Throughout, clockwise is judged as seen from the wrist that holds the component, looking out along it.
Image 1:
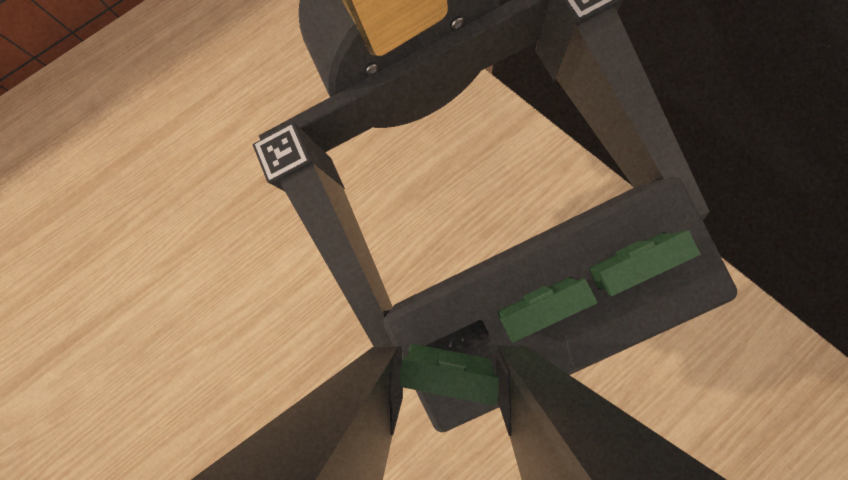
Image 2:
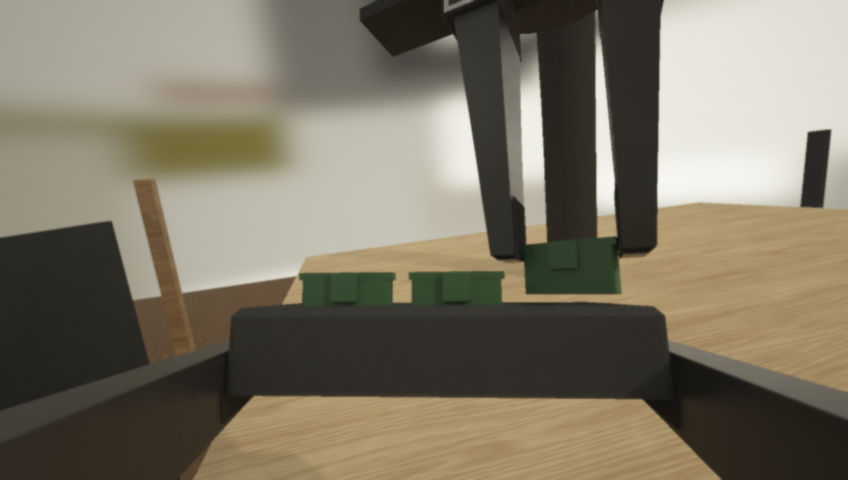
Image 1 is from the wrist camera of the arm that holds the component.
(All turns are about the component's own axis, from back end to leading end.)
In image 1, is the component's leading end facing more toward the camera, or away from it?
away
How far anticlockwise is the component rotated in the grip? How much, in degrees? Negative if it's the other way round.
-11.5
